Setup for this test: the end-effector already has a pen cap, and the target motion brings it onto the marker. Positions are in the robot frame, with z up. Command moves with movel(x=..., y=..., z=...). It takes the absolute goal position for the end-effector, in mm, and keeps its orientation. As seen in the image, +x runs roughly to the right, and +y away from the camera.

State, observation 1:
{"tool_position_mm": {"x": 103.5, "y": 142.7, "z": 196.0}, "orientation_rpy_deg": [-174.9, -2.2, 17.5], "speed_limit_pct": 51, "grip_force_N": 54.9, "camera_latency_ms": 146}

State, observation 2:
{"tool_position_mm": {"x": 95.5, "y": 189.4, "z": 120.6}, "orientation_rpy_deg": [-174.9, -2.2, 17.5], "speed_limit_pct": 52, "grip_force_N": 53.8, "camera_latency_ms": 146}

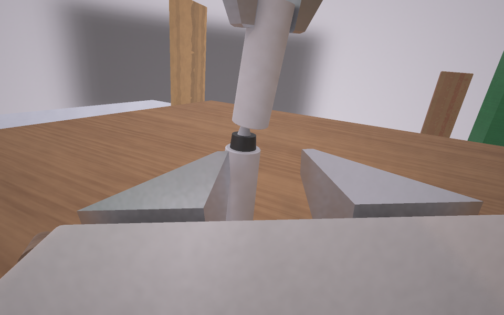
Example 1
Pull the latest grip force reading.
53.8 N
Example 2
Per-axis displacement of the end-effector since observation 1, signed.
{"x": -8.0, "y": 46.7, "z": -75.4}
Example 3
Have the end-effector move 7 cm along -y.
movel(x=95.5, y=119.4, z=120.6)
